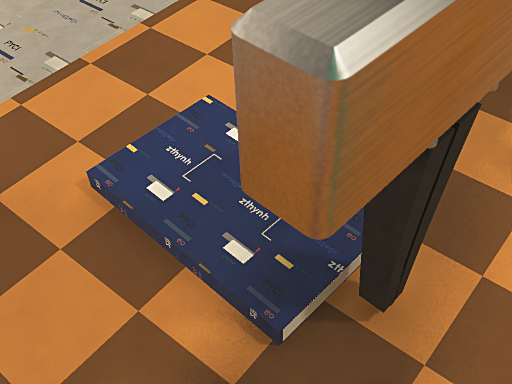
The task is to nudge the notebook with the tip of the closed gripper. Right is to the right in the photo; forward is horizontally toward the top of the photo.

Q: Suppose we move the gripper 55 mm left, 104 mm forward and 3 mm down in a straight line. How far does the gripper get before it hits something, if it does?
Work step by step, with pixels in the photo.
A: Path of the gripper's tip: (380, 295) to (256, 142)
Height above the table: 7 mm to 4 mm
After 13 mm, a finger hits the notebook at (353, 258).
Answer: About 13 mm
